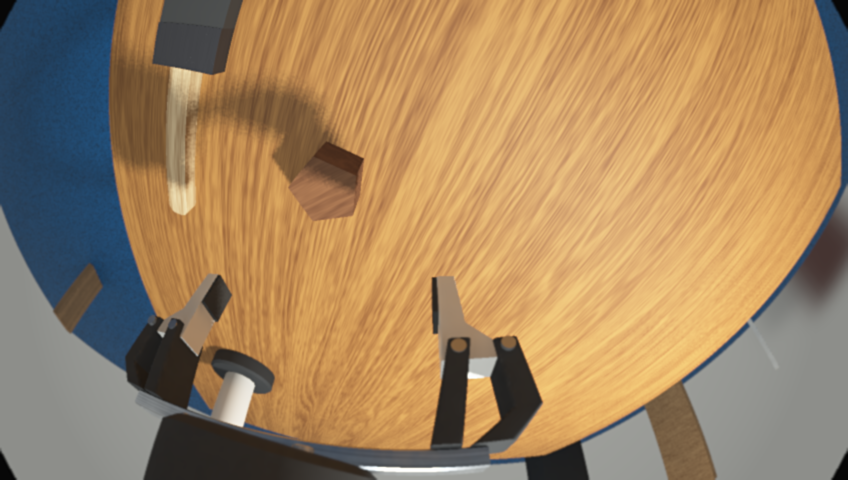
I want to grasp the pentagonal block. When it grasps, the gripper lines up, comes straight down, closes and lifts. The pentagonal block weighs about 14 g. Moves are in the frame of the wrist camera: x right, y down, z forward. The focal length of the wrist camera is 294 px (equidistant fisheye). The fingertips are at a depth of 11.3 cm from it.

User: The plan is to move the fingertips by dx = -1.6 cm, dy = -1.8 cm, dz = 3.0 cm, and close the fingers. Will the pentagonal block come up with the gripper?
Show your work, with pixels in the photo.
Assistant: Open fingertips: [236, 244] and [397, 241]
Their height above the table: 4.0 cm
Way in: clear.
Between the pads: nothing. They close 1.7 cm short of it.
Answer: No.

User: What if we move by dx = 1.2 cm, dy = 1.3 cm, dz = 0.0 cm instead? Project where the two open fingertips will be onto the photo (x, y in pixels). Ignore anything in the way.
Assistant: [249, 314] and [461, 319]

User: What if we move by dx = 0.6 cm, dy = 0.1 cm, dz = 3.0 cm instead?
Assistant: [267, 279] and [442, 279]

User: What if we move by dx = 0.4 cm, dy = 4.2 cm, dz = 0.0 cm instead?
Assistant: [243, 369] and [439, 384]

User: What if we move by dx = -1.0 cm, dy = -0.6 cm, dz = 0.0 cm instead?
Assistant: [211, 270] and [406, 272]
